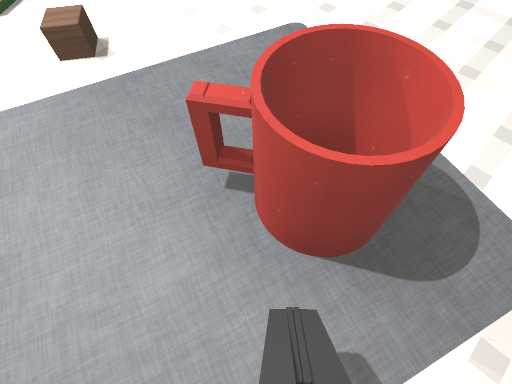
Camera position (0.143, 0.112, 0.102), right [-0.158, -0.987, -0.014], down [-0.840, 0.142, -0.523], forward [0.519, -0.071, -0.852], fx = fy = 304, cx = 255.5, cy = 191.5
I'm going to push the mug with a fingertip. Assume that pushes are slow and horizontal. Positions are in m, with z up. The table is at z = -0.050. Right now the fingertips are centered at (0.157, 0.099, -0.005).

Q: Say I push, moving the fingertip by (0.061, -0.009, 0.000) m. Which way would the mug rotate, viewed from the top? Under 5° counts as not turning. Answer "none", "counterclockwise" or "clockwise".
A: clockwise
